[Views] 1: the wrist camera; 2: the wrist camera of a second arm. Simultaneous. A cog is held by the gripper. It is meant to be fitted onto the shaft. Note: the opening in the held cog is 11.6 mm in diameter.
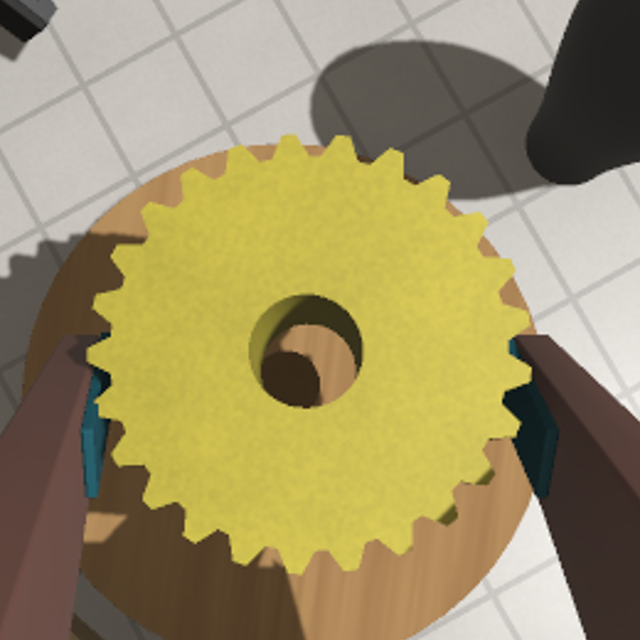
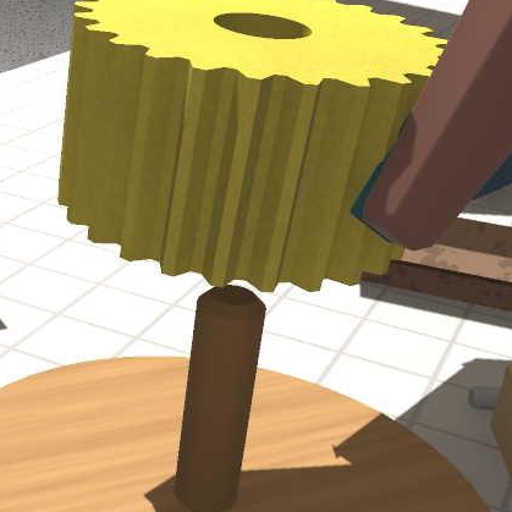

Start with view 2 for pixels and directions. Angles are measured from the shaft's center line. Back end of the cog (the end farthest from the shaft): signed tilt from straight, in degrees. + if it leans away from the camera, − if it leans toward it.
-3°

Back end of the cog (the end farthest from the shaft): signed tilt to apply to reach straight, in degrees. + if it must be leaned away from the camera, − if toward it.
3°

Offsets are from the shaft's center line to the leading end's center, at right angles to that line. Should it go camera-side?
Yes.

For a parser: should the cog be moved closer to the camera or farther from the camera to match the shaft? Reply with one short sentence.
It should be moved closer to the camera.

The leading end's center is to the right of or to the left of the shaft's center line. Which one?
Left

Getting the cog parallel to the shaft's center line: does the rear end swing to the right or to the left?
Left
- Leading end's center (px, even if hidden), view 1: (308, 371)
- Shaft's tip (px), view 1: (286, 383)
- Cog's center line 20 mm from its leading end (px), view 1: (306, 354)
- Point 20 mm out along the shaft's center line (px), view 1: (293, 371)
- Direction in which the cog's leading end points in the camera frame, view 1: [0.09, 0.07, 0.99]
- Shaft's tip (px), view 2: (232, 294)
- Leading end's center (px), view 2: (229, 207)
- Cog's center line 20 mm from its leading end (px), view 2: (257, 55)
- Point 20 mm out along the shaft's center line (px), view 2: (252, 150)
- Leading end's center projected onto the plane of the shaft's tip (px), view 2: (218, 289)
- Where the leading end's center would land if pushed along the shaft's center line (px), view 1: (302, 378)

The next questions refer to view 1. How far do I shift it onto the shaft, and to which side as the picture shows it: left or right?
2.2 mm to the left
